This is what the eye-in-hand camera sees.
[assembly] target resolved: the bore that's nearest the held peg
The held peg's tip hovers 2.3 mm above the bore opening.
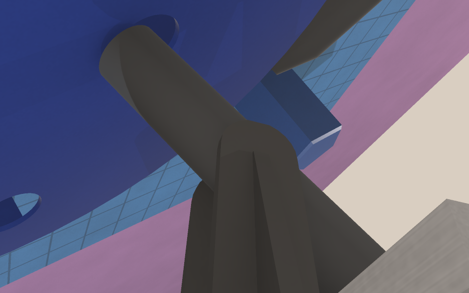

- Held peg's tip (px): (127, 53)
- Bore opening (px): (146, 45)
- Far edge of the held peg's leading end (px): (138, 67)
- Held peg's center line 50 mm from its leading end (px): (286, 211)
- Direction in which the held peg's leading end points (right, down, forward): [-0.68, -0.67, 0.30]
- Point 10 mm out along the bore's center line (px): (168, 75)
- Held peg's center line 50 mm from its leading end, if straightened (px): (260, 233)
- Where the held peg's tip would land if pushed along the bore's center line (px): (122, 46)
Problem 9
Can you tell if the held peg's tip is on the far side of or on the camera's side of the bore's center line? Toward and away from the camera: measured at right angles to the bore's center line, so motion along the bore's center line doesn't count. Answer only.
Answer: Camera's side
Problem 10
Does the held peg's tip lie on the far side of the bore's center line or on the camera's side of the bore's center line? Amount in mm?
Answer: Camera's side, 5.3 mm
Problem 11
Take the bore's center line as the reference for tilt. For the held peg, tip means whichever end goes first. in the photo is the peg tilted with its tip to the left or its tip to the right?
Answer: left
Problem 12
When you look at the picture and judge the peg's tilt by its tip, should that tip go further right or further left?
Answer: The tip should go further right.
